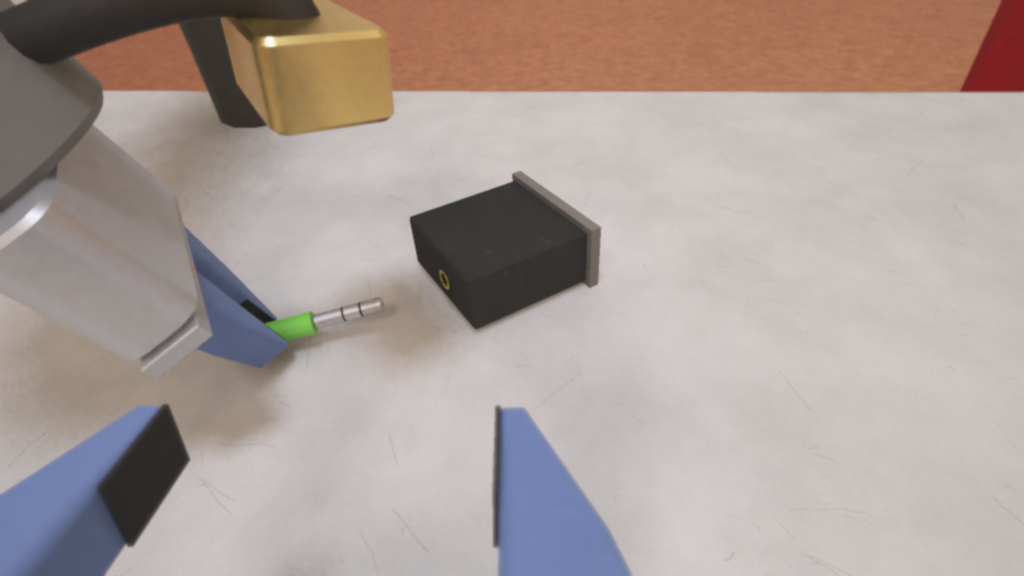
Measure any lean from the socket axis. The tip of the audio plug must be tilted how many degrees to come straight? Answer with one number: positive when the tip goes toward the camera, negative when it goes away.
-17.8°
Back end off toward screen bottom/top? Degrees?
Toward screen top, 6.9°
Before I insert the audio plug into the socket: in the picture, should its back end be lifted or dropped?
Dropped
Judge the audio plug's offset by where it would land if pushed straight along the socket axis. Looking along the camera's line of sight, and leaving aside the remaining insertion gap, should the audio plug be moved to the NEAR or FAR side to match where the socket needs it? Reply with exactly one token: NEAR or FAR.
NEAR
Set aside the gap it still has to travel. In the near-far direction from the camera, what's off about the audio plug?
It's too far from the camera.
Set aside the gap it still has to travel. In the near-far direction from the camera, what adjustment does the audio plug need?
Move it nearer the camera.
